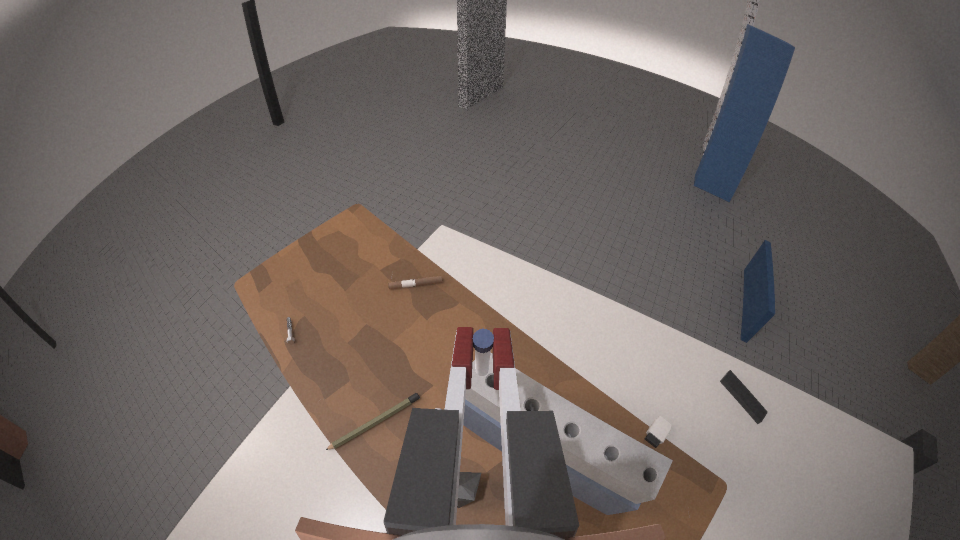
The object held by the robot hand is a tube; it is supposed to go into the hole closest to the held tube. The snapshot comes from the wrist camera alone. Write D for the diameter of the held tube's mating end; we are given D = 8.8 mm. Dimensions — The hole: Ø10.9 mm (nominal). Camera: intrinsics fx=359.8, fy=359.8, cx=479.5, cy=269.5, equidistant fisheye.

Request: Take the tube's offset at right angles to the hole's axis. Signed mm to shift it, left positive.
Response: -9 mm
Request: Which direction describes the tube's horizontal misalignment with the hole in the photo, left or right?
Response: Left
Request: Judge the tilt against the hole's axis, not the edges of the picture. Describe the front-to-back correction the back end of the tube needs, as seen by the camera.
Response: Leaning away from the camera
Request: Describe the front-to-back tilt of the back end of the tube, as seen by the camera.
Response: Leaning toward the camera
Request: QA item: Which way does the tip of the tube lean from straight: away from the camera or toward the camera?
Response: The tip leans 8° away from the camera.
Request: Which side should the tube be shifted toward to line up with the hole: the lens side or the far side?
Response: the far side
